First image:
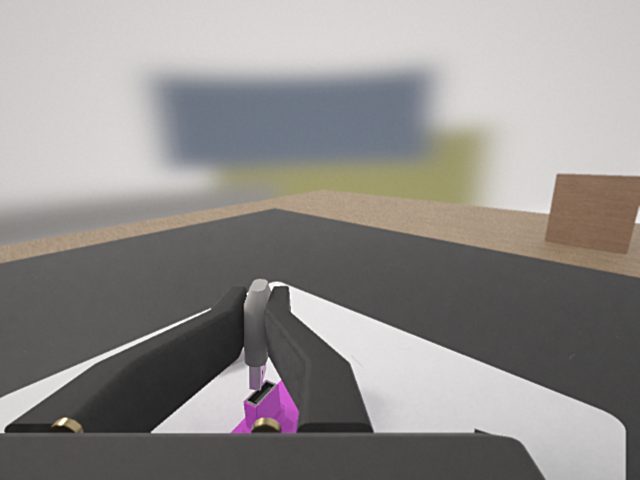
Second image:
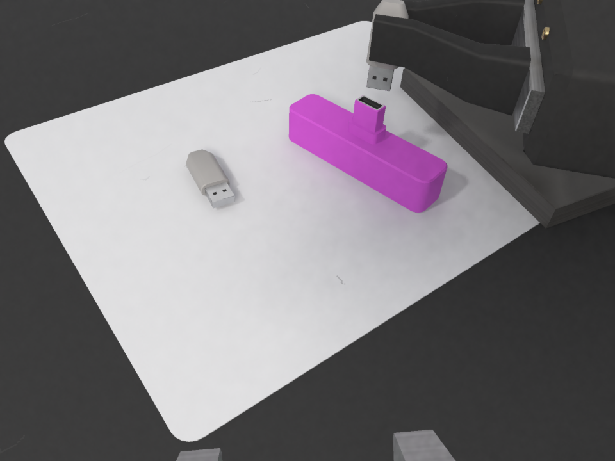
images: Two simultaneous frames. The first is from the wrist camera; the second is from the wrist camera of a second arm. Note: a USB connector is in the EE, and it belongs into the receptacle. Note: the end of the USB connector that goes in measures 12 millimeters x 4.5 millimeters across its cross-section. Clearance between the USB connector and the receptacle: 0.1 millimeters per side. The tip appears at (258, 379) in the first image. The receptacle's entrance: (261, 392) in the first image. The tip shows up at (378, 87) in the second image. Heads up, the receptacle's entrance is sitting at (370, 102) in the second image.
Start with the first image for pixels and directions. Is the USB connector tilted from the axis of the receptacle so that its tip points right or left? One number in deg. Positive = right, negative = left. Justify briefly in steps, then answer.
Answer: Tip at (258, 379)
30 mm back along its center line: (258, 314)
If it were straight, that would be at (250, 313)
The difference has a component of 7.8 px right
At about 2.73 px/mm, that's 7.8 / 2.73 = 2.9 mm
Its back end leans asin(2.9 / 30) = 6° that way, so its tip points left
Final answer: -6
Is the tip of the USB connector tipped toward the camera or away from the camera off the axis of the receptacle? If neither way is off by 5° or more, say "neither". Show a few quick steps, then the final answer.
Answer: If it were straight, the USB connector would be seen about 51° from end-on
It's seen about 48° from end-on
Its back end leans 51 - 48 = 3° toward the camera, so its tip points away from the camera
Final answer: neither
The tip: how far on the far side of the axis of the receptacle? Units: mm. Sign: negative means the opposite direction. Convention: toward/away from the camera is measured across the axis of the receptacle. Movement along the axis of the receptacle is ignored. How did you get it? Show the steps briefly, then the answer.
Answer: The first image: tip at (258, 379), receptacle at (261, 392)
The second image: tip at (378, 87), receptacle at (370, 102)
Let g be the gap along the axis, d the offset away from the first image's camera, and s the offset to the right in the first image
s ≈ -0.7 mm
In the first image it looks 5.1 mm out along the axis: 0.75 g + 0.66 d = 5.1
In the second image it looks 3.0 mm across the axis (right is positive): -0.98 d - 0.21 s = 3.0
Solving: g = 9.4 mm, d = -2.9 mm
Final answer: -2.9
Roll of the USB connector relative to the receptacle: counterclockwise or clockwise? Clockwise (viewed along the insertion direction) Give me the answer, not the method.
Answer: Counterclockwise
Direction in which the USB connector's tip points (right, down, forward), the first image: [-0.07, 0.95, 0.31]
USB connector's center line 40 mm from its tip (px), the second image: (392, 5)
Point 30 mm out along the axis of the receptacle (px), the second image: (377, 48)
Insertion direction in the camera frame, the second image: [-0.04, 0.69, 0.72]
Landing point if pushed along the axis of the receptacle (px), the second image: (376, 103)
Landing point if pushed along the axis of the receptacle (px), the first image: (260, 397)
